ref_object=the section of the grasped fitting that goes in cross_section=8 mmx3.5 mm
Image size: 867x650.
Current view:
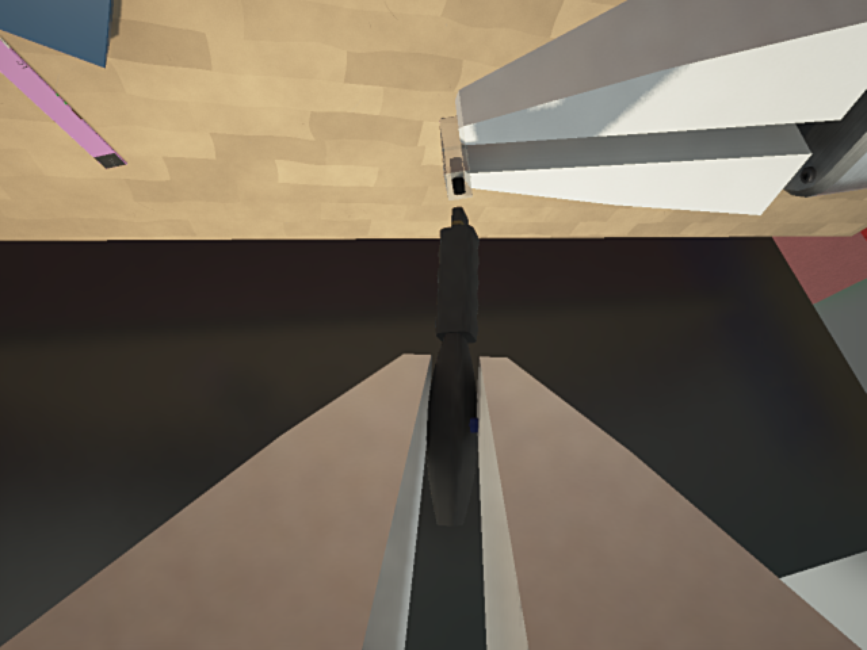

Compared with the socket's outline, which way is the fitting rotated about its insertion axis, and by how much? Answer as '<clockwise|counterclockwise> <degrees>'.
counterclockwise 11
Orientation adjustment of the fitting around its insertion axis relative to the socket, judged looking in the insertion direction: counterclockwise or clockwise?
clockwise
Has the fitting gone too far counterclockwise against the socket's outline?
Yes
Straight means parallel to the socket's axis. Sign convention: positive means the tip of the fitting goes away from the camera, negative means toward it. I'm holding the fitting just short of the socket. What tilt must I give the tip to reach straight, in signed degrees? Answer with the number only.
2
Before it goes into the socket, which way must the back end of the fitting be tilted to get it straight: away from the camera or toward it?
The back end must be tilted 2° toward the camera.
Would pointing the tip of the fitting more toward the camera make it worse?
Yes
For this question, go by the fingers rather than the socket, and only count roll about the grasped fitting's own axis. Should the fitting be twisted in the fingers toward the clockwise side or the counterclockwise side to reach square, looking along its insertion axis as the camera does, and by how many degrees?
the clockwise side, 18 degrees
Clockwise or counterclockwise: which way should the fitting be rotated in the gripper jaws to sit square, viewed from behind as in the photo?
Clockwise
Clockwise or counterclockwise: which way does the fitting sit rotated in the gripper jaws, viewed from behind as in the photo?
Counterclockwise
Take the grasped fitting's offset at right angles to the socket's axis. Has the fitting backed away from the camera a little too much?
Yes
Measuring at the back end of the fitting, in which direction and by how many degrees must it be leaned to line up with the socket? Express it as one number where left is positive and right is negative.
-6°
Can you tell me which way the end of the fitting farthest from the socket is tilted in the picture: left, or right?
Left
